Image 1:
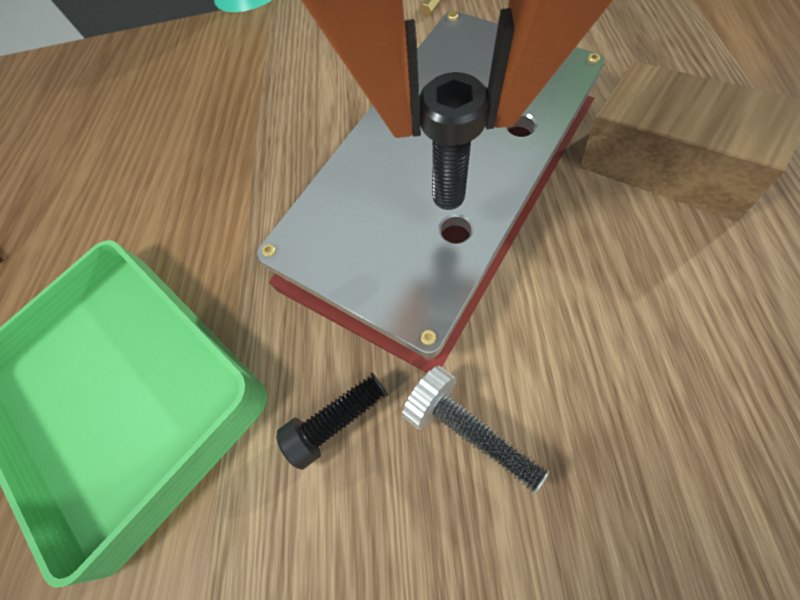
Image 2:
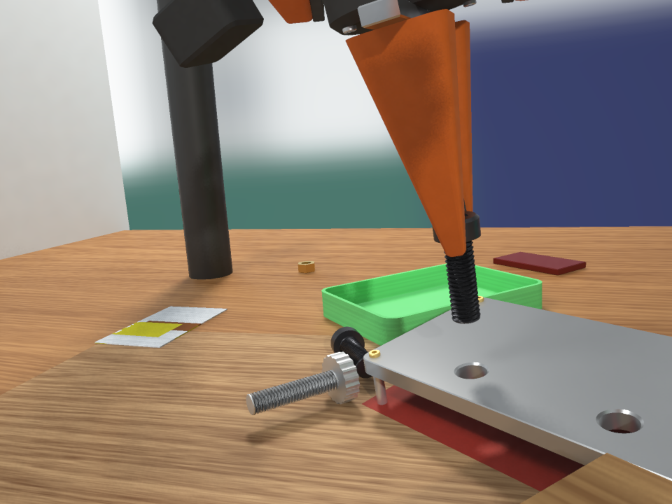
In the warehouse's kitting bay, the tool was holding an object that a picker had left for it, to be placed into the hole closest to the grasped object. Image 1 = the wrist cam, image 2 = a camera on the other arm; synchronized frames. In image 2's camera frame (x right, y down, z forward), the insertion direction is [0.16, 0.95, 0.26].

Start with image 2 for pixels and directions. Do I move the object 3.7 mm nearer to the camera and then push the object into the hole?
Yes. It's already straight, so go ahead.
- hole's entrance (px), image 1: (455, 228)
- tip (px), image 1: (448, 197)
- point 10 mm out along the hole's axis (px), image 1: (457, 214)
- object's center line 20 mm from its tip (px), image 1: (450, 158)
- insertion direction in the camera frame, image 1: [0.08, 0.38, 0.92]
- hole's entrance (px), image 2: (471, 370)
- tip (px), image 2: (466, 318)
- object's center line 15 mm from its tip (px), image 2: (462, 284)
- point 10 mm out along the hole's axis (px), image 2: (468, 348)
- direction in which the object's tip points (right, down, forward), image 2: [0.16, 0.95, 0.27]
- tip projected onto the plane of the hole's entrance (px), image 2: (471, 366)
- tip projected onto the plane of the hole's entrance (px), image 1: (447, 229)
